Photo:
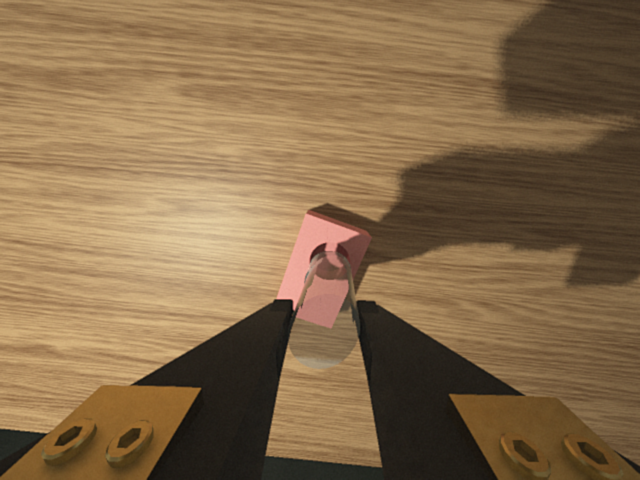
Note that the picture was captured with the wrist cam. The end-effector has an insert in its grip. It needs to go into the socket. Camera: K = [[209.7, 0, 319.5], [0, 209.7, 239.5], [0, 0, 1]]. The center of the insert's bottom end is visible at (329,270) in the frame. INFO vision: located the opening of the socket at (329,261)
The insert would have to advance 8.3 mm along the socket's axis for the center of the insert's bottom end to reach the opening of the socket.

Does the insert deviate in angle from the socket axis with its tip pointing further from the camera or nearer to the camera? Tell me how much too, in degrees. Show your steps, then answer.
If it were straight, the insert would be seen about 24° from end-on
It's seen about 24° from end-on
Its tail end leans 24 - 24 = 0°
=> 0 degrees
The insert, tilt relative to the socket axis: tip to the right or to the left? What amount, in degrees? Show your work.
Tip at (329,270)
50 mm back along its center line: (323,331)
If it were straight, that would be at (332,331)
The difference has a component of 9.8 px to the left
At about 3.02 px/mm, that's 9.8 / 3.02 = 3.2 mm
Its tail end leans asin(3.2 / 50) = 4° that way, so its tip points to the right
=> right, 4 degrees
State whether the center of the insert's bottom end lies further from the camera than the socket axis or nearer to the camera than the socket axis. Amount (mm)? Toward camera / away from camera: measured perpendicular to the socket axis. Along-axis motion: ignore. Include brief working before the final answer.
Tip at (329,270), socket at (329,261)
Gap along the axis ≈ 8.3 mm
Pushed straight in, it lands at (329,264)
Its miss has a component of 3.1 px further from the camera
Scale that way ≈ 1.56 px/mm
Offset = 3.1 / 1.56 = 2.0 mm
=> further, 2.0 mm
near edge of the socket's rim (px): (328,242)
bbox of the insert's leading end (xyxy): [310, 251, 350, 288]
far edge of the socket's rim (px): (330,280)
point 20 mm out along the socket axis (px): (330,276)
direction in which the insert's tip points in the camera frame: [0.09, -0.26, 0.96]
